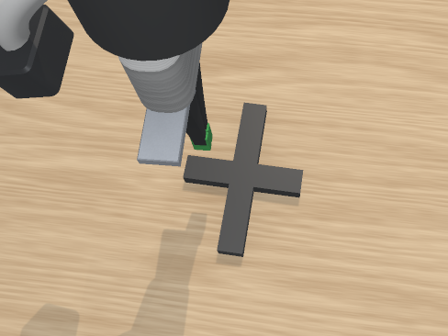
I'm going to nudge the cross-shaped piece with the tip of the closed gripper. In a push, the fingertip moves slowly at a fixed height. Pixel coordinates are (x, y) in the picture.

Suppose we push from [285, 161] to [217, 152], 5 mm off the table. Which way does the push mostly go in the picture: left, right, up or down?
left

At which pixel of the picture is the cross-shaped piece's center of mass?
[243, 176]

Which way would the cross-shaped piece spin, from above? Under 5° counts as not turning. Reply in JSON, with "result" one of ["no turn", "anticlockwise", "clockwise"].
{"result": "anticlockwise"}
